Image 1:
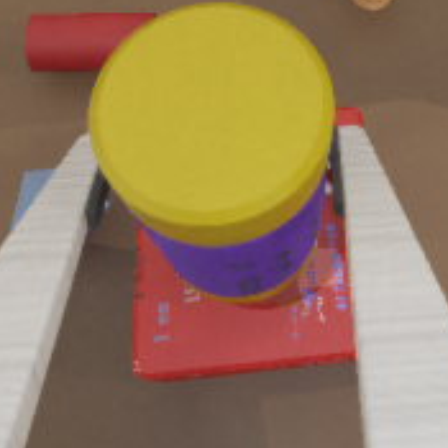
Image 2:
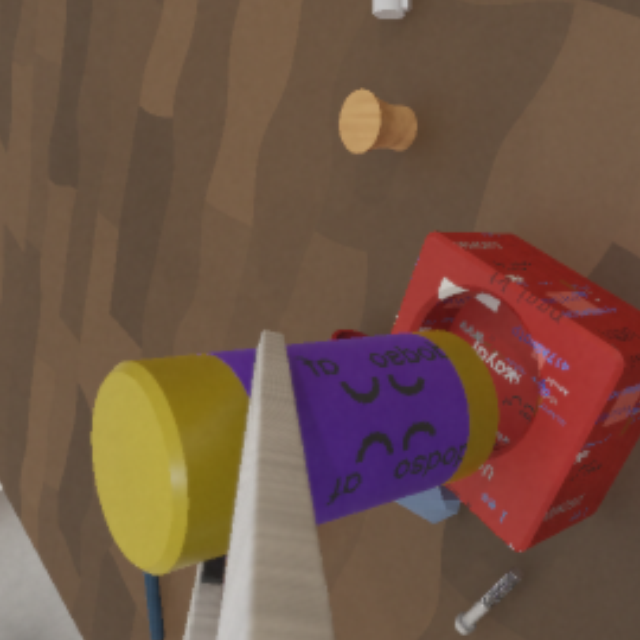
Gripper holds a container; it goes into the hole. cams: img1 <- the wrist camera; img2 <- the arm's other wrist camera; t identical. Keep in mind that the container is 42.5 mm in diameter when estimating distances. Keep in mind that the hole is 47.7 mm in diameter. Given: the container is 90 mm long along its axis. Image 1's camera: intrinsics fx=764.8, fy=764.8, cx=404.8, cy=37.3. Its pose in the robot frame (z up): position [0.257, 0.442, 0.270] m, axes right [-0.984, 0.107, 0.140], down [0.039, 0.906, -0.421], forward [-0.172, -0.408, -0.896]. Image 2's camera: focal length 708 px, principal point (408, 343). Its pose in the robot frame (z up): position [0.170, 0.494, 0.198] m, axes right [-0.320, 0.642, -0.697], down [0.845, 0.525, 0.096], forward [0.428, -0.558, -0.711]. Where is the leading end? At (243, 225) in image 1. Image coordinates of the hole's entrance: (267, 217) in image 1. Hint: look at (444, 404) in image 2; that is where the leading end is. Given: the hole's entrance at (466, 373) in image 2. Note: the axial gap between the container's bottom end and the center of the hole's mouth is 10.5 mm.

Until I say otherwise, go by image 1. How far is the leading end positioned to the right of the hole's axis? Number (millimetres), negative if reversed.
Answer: -6.0
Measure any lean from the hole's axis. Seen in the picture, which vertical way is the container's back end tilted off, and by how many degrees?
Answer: Up, 2.2°
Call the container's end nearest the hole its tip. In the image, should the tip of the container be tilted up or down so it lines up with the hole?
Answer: up
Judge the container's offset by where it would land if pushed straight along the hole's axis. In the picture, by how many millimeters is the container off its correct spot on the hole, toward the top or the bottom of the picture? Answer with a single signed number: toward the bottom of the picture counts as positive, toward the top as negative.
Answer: +4.7 mm
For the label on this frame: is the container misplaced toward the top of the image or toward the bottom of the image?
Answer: Bottom
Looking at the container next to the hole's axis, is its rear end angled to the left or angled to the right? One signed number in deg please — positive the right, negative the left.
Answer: -0.8
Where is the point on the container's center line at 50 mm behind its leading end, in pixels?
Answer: (230, 171)
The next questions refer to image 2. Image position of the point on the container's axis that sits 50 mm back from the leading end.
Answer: (298, 434)
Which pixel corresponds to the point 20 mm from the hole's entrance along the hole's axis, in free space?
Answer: (420, 382)
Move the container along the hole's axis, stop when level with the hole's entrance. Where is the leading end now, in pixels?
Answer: (468, 398)
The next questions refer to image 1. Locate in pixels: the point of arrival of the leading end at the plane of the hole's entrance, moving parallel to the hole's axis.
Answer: (245, 232)
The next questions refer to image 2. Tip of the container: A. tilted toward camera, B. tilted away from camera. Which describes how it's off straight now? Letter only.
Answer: A
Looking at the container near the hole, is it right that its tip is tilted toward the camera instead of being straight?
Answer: Yes
